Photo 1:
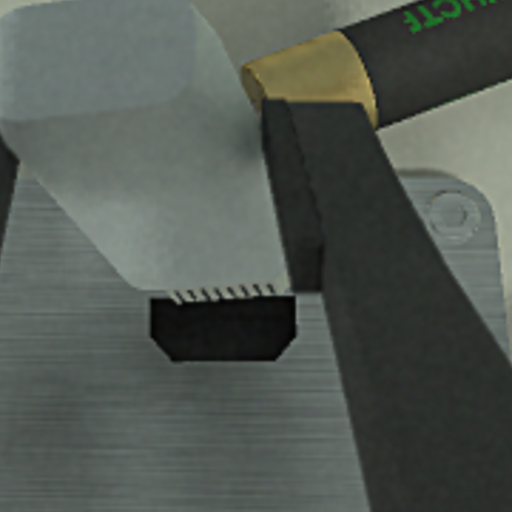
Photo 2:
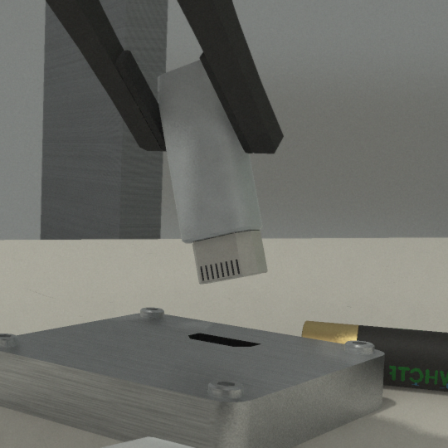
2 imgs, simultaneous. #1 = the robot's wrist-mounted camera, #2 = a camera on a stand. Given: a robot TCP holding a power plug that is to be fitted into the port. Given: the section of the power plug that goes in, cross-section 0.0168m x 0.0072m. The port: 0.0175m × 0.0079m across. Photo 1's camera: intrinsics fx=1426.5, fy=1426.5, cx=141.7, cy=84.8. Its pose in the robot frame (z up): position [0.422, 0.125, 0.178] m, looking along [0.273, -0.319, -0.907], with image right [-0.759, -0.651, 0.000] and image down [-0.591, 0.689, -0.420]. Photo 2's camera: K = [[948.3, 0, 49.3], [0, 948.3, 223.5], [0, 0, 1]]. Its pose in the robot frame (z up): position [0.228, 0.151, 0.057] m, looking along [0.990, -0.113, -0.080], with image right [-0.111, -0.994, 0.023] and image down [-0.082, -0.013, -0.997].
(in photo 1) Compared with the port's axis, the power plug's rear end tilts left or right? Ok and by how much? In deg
Left, 15°
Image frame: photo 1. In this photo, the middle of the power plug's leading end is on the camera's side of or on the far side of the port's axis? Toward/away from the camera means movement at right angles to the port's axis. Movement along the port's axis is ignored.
Far side
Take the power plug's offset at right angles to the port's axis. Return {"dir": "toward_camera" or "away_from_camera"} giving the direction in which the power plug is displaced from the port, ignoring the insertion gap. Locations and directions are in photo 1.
{"dir": "away_from_camera"}
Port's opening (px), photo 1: (222,328)
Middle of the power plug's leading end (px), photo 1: (229,267)
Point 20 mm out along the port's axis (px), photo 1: (232,278)
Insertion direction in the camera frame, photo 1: [0.00, 0.42, 0.91]
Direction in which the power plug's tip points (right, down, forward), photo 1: [0.27, 0.43, 0.86]
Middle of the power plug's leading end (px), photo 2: (229,278)
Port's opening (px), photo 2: (220,340)
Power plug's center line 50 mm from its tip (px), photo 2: (194,77)
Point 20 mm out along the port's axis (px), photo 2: (223,256)
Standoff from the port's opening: 14.5 mm
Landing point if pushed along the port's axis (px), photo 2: (227,338)
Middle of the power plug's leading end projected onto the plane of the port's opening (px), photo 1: (222,304)
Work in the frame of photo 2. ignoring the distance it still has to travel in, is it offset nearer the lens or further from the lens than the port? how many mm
further from the lens, 2.5 mm
